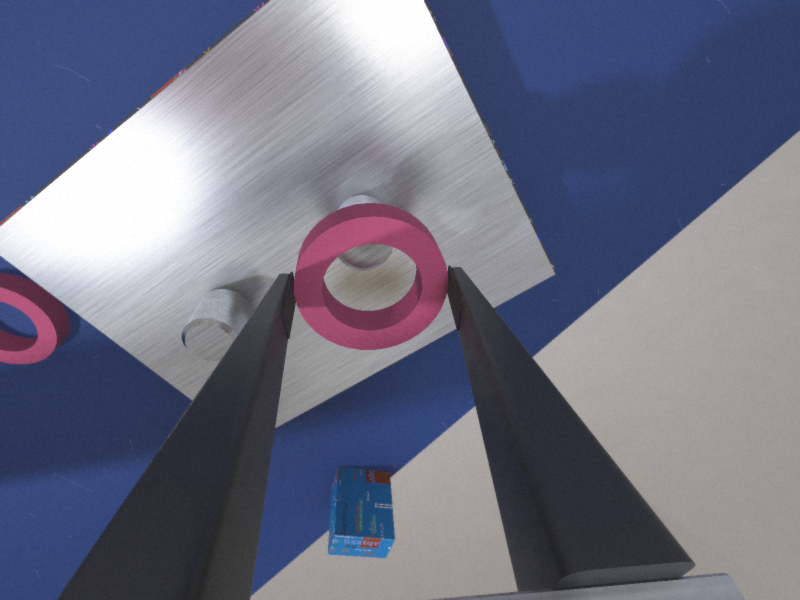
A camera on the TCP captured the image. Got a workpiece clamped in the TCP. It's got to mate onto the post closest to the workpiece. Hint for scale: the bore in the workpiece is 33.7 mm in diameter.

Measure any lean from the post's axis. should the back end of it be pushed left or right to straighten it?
left
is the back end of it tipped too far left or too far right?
right
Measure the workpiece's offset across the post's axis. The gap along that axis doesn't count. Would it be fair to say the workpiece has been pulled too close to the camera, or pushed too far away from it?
pushed
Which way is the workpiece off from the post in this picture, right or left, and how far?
Right, 2 mm
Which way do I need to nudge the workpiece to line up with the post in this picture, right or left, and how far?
Left, 2 mm
